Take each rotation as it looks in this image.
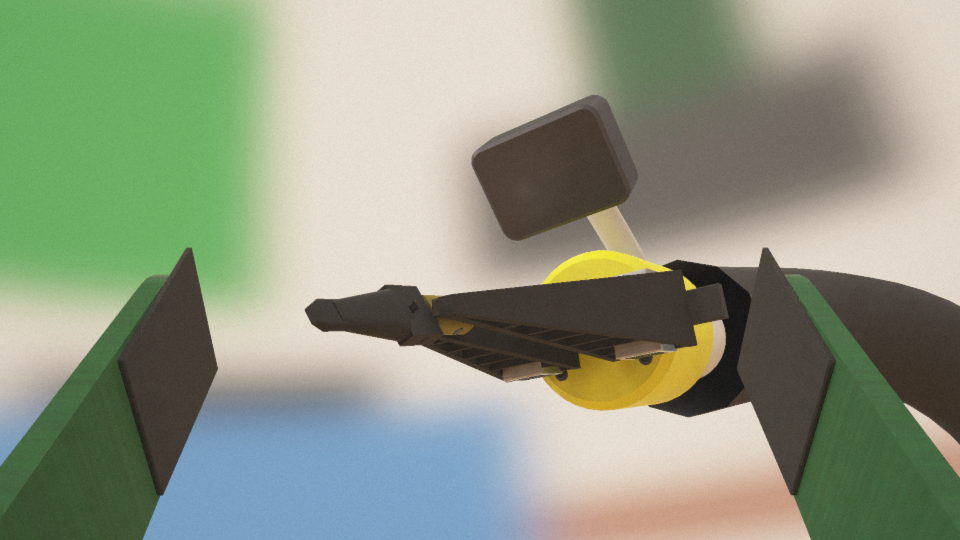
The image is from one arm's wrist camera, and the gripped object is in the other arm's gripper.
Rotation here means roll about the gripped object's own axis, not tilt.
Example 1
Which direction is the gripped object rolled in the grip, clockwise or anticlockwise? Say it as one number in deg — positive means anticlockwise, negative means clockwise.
+22
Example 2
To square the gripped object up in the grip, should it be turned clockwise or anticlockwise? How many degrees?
22 degrees clockwise
